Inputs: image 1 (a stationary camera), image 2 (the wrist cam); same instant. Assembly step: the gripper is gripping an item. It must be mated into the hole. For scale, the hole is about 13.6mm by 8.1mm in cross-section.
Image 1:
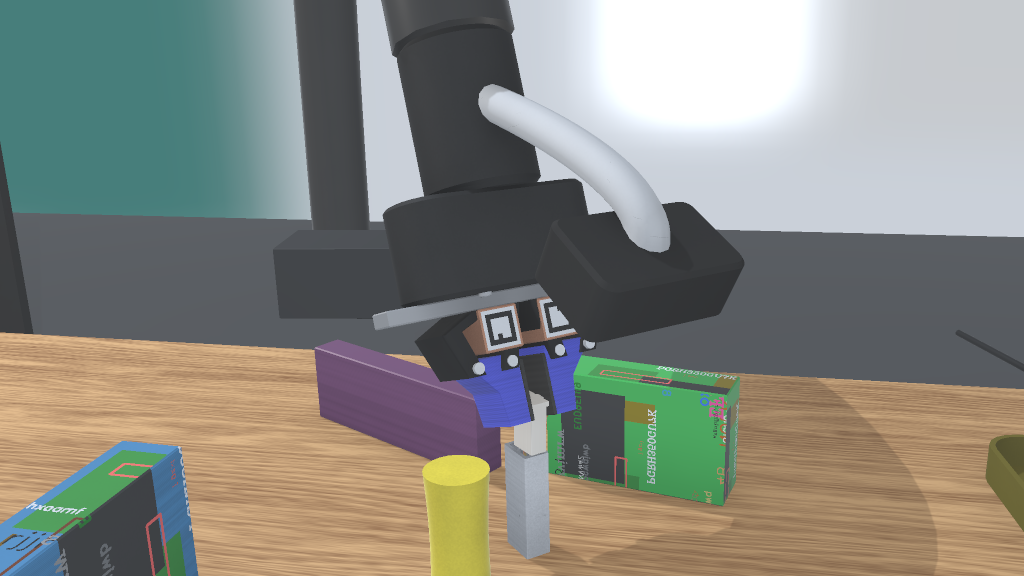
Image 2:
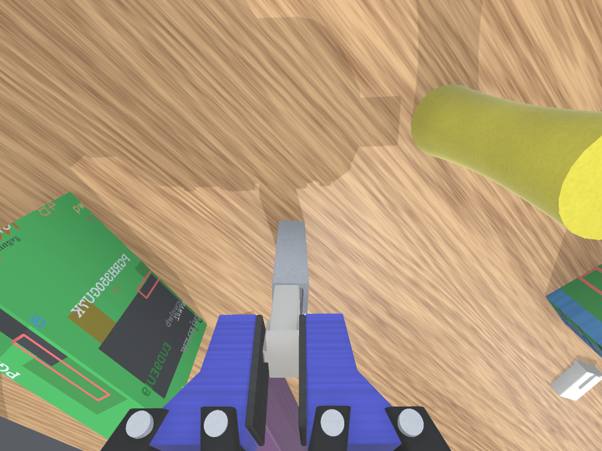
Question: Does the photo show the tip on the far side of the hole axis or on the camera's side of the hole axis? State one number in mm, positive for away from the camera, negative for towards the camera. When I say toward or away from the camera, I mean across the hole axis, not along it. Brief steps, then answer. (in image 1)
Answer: Image 1: tip at [529, 448], hole at [526, 447]
Image 2: tip at [287, 301], hole at [290, 304]
Let g be the gap along the axis, d the offset away from image 1's camera, and s the offset to the right in image 1
s ≈ 1.5 mm
In image 1 it looks -0.2 mm out along the axis: 0.9 g + 0.43 d = -0.2
In image 2 it looks -0.8 mm across the axis (right is positive): -0.51 d - 0.86 s = -0.8
Solving: g = 0.2 mm, d = -1.0 mm
So: -1.0

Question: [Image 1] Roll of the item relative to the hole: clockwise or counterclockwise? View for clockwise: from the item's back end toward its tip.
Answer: counterclockwise

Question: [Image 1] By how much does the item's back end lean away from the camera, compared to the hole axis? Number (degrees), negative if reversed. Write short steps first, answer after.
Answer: Tip at [529, 448]
10 mm back along its center line: [529, 425]
If it were straight, that would be at [529, 425]
The difference has a component of 0.1 px away from the camera
At about 1.04 px/mm, that's 0.1 / 1.04 = 0.1 mm
Its back end leans asin(0.1 / 10) = 1° that way, so its tip points towards the camera
So: 1

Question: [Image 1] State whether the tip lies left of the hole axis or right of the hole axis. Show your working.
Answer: Tip at [529, 448], hole at [526, 447]
Gap along the axis ≈ 0.3 mm
Pushed straight in, it lands at [529, 448]
Its miss has a component of 3.6 px right
Scale that way ≈ 2.48 px/mm
Offset = 3.6 / 2.48 = 1.5 mm
So: right

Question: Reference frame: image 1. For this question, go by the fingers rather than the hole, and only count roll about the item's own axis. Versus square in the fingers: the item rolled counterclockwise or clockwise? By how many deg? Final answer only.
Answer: 0 deg
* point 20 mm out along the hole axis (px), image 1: [525, 402]
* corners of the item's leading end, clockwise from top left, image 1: [513, 444], [528, 440], [546, 451], [531, 456]
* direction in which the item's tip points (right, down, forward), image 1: [0.00, 0.96, 0.27]
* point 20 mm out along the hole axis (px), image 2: [289, 355]
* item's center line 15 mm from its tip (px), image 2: [285, 337]
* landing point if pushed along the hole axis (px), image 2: [287, 300]
